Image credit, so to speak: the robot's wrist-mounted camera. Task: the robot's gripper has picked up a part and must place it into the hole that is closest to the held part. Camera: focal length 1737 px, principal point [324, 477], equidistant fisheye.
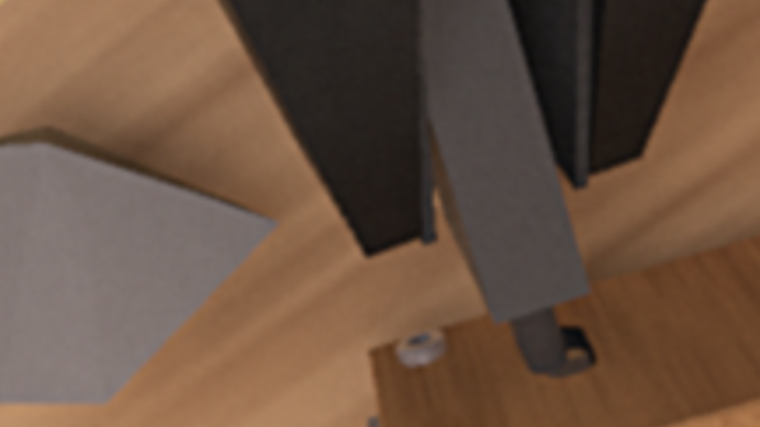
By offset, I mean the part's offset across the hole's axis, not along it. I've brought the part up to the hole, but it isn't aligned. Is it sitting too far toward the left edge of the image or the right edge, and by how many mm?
The left edge, 2.1 mm

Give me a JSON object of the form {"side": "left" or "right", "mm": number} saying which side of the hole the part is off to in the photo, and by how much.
{"side": "left", "mm": 2.1}

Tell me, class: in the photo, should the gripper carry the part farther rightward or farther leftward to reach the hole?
It should carry it farther rightward.

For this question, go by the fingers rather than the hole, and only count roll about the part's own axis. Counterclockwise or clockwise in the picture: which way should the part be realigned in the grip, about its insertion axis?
counterclockwise
